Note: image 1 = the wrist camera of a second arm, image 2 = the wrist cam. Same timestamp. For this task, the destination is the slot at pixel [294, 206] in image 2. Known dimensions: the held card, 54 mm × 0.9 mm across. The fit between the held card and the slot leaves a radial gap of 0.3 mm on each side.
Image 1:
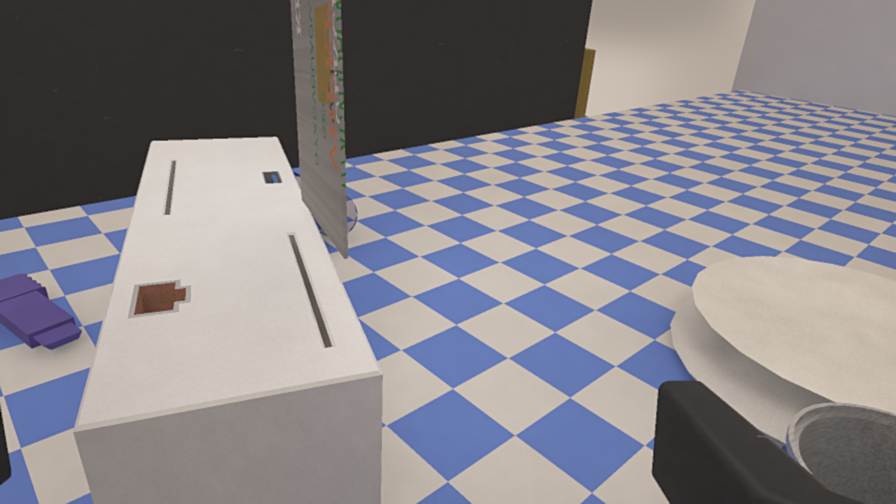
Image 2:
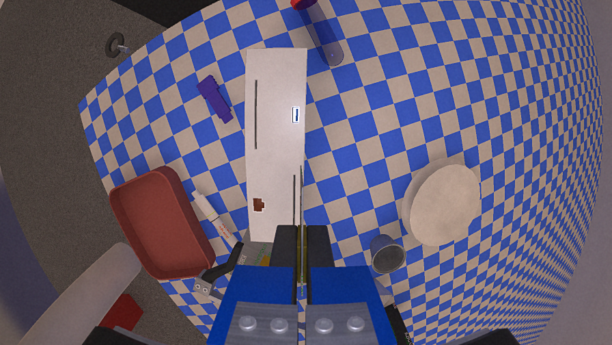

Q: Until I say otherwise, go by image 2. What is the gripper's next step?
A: Tilt the held card's rear end 8 degrees away from the camera, pivoting on its leading end. Shift the held card 4.9 mm left and 10.4 mm away from the camera. Then push it straight in.
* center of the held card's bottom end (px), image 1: (320, 224)
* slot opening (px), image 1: (306, 279)
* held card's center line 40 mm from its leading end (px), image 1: (313, 49)
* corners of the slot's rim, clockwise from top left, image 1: (288, 234), (294, 234), (331, 342), (324, 343)
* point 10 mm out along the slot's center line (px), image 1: (304, 240)
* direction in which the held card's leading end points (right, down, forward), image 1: [-0.03, 0.95, 0.31]
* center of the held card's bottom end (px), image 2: (300, 199)
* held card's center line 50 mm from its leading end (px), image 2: (301, 220)
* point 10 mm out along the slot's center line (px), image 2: (293, 211)
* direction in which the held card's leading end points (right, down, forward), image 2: [-0.03, -0.13, 0.99]
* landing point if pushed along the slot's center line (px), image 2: (300, 195)
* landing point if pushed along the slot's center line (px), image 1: (322, 258)
